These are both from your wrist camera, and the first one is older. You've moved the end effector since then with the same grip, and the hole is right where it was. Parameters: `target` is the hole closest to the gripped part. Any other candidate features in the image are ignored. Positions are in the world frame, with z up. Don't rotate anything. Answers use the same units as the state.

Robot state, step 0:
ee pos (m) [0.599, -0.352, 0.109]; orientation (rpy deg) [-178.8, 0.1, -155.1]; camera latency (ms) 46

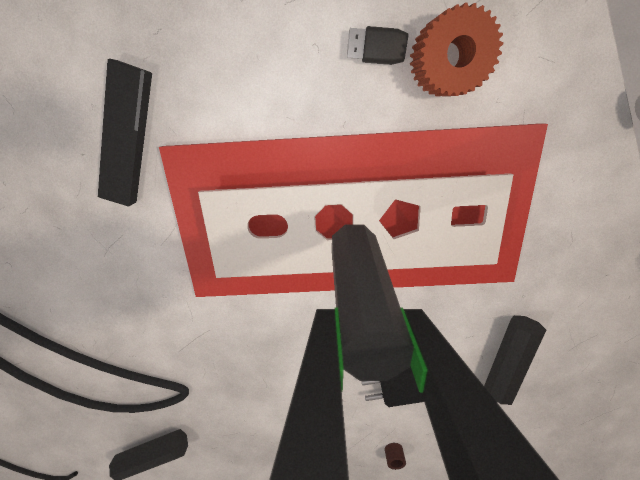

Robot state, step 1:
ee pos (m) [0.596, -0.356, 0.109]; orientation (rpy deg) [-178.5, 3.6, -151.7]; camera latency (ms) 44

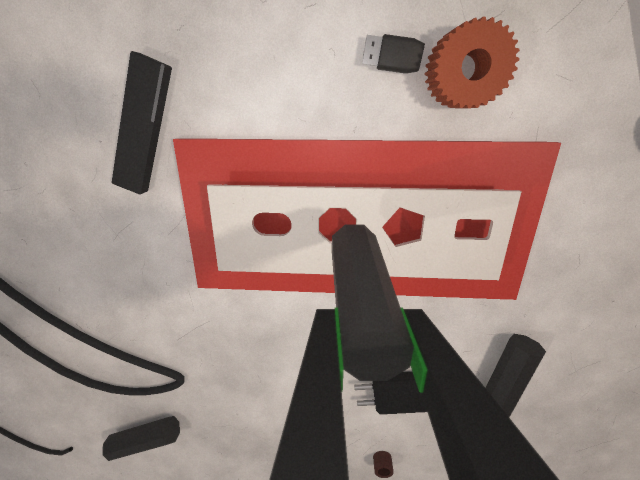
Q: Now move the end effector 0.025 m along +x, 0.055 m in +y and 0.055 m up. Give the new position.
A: [0.621, -0.301, 0.164]

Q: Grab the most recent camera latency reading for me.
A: 44 ms
